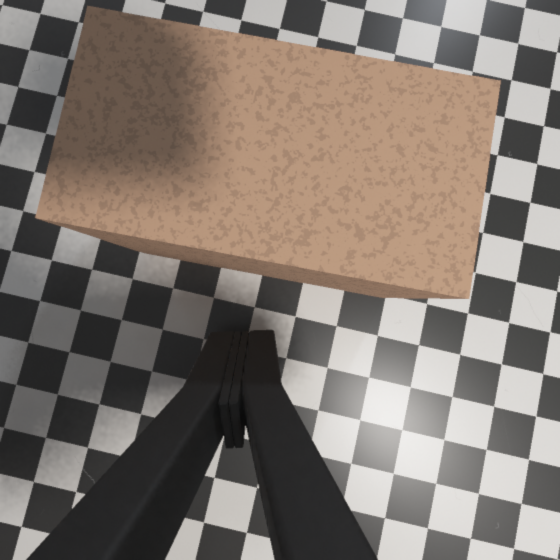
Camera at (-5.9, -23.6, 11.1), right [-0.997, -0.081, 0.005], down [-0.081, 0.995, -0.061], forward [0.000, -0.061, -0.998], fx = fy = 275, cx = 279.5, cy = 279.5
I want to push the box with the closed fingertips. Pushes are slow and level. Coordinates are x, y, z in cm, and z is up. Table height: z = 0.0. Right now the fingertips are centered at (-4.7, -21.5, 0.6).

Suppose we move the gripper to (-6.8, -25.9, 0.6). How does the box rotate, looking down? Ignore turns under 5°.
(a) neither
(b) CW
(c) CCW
c

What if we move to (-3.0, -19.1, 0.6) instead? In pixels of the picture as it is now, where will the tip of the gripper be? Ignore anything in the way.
(191, 411)

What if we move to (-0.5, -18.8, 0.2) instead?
(128, 409)

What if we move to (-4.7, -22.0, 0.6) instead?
(245, 336)

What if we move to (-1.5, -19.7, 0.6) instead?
(153, 392)

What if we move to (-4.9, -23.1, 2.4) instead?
(245, 311)
